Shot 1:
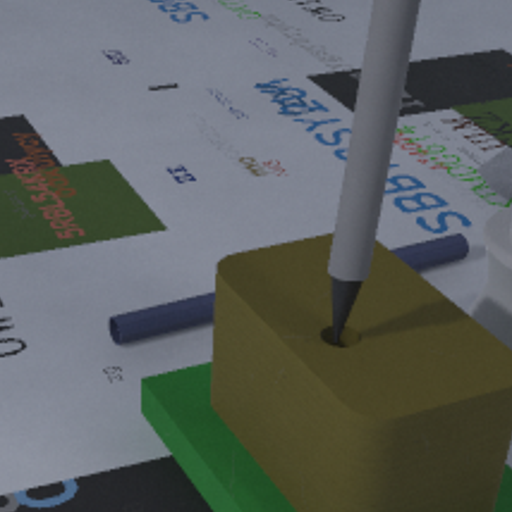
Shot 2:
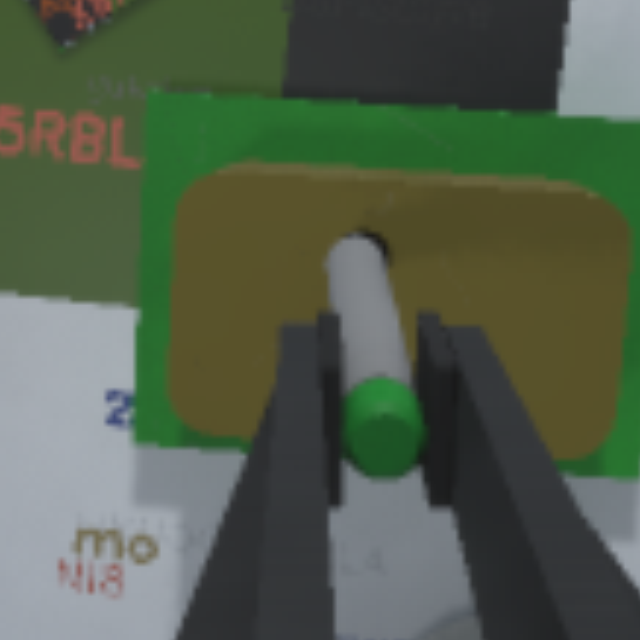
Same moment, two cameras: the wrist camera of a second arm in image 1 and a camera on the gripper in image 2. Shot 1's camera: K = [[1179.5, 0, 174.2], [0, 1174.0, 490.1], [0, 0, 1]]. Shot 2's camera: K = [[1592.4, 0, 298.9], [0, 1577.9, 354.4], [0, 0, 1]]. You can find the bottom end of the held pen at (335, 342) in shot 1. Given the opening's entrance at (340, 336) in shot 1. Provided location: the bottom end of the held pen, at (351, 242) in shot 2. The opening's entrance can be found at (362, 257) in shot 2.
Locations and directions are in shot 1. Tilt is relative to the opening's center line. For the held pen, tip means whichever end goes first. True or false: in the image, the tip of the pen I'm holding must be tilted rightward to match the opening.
True
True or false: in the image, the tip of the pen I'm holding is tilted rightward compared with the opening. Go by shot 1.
False
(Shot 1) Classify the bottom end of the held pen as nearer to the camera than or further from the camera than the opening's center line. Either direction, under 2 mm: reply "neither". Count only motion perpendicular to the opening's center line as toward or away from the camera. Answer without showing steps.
nearer
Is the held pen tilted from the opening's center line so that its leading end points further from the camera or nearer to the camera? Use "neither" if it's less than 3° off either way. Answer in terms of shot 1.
nearer
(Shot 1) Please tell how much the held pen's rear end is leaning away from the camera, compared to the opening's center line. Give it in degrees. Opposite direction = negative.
7
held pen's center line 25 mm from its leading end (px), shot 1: (355, 231)
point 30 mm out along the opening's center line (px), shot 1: (356, 208)
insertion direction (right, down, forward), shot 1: [-0.02, 0.77, 0.64]
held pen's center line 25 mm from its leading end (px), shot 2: (357, 277)
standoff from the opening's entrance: 0.2 mm
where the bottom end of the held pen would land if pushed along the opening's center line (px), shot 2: (351, 242)
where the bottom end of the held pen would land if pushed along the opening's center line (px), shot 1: (335, 342)
